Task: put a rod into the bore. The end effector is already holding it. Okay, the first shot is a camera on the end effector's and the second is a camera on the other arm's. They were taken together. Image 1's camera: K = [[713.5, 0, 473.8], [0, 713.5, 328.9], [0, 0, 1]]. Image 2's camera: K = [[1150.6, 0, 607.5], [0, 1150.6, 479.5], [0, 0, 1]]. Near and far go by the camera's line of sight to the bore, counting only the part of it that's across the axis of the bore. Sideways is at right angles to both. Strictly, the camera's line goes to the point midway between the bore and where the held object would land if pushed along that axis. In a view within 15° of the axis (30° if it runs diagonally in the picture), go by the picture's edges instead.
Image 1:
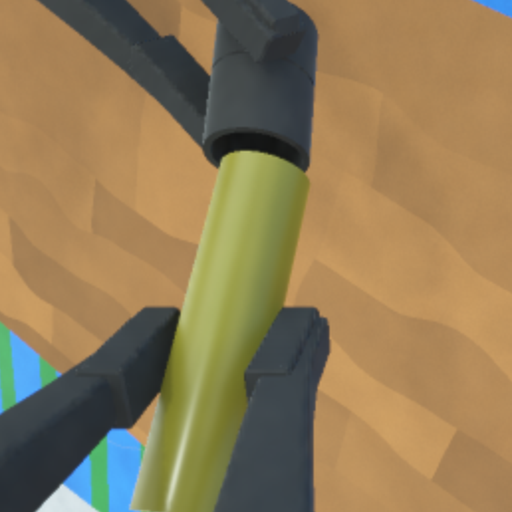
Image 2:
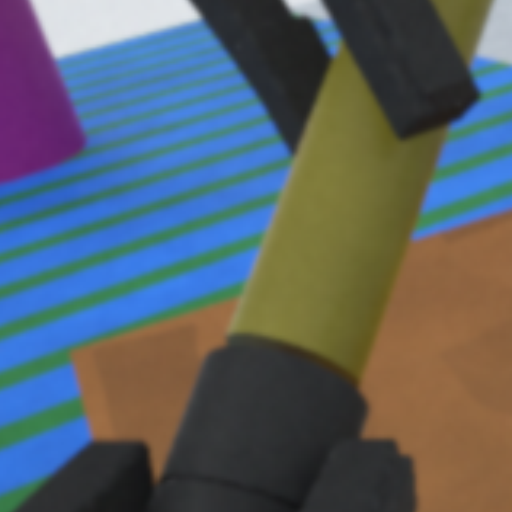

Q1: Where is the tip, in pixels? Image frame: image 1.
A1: (266, 175)
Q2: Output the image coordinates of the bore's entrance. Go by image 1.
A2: (257, 157)
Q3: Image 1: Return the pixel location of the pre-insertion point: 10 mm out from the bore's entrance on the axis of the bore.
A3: (253, 199)
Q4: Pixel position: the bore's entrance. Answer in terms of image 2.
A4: (287, 387)
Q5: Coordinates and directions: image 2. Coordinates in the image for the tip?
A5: (293, 364)
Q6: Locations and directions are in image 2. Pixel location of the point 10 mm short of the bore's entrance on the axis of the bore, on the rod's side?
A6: (309, 322)
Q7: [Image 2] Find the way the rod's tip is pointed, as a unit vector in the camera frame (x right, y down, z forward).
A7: [-0.26, 0.93, -0.25]
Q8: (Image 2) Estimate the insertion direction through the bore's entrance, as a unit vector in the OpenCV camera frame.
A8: [-0.20, 0.91, -0.37]
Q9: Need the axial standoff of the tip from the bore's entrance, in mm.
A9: 4
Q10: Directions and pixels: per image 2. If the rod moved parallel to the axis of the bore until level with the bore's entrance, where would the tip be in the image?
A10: (283, 392)
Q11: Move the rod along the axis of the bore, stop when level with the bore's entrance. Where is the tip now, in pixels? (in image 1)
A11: (267, 157)
